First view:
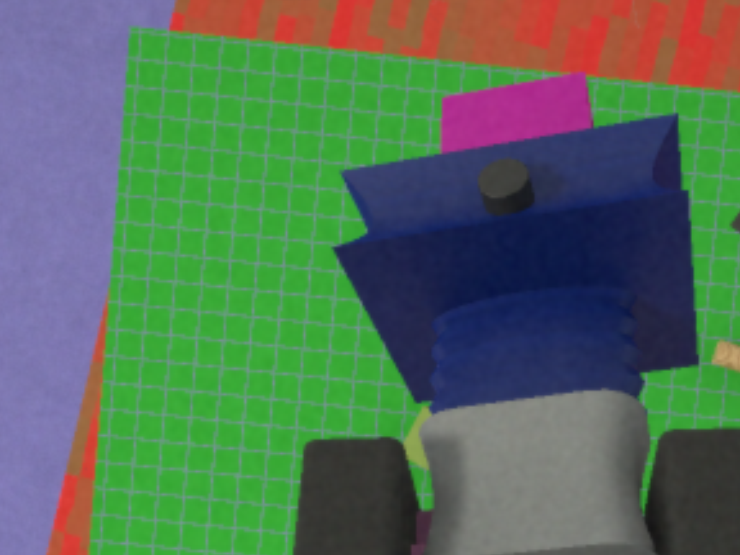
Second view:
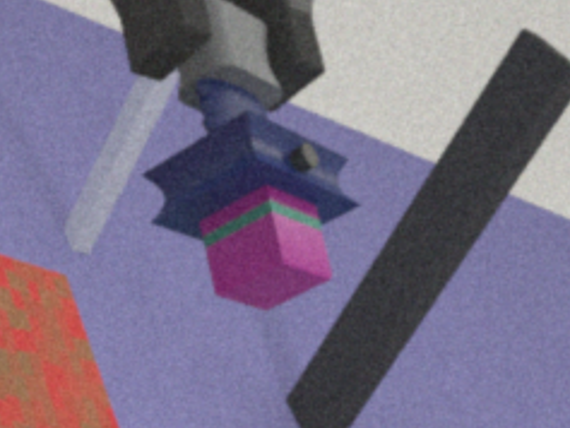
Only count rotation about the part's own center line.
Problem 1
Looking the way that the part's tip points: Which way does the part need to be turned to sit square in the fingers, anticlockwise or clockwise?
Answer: Clockwise

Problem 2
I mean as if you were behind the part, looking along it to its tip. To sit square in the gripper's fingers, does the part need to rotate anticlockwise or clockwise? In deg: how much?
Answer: Clockwise, 10°

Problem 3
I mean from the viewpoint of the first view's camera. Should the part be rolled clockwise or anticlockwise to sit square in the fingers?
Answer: Clockwise

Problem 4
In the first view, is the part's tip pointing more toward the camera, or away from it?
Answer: Away

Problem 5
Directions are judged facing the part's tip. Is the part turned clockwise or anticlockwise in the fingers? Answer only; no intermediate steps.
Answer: Clockwise
